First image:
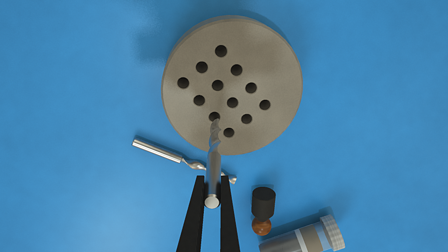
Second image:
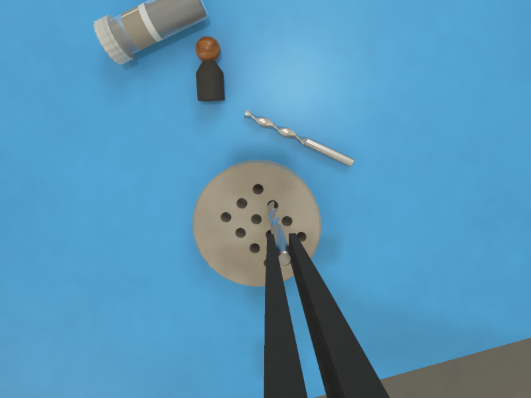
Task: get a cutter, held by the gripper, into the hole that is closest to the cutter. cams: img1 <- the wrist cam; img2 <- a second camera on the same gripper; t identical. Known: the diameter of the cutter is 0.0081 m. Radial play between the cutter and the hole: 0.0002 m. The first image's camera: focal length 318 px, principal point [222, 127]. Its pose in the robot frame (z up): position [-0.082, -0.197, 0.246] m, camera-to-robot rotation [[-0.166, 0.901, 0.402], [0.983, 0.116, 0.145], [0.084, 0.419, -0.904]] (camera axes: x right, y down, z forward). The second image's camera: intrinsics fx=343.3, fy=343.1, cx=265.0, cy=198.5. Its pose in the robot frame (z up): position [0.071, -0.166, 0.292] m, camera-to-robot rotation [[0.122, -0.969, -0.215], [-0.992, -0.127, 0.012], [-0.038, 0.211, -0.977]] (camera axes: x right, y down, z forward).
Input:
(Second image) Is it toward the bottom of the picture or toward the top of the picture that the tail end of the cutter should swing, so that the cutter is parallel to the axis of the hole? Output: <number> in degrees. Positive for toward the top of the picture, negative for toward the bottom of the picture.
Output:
+2
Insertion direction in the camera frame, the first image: [-0.08, -0.42, 0.90]
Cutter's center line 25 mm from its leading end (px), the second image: [273, 215]
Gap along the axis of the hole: 8 mm
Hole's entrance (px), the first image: [214, 117]
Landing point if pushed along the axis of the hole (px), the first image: [215, 118]

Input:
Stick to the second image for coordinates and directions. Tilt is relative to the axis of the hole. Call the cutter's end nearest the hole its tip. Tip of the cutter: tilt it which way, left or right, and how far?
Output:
5° to the right

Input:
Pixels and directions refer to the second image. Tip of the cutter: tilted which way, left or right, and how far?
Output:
5° to the left
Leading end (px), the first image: [216, 123]
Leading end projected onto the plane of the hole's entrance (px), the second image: [271, 203]
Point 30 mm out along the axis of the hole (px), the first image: [217, 134]
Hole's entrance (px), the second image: [272, 205]
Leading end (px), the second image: [271, 206]

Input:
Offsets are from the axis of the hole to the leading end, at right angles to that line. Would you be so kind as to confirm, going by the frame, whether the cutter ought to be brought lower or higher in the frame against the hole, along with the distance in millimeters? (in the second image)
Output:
Lower, 1 mm

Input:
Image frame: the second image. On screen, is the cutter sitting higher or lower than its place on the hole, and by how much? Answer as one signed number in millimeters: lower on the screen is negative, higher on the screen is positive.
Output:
+1 mm
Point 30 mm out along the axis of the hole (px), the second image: [271, 215]

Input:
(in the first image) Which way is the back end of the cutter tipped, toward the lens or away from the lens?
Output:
Toward the lens

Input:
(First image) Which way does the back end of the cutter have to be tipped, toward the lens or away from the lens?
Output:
Away from the lens
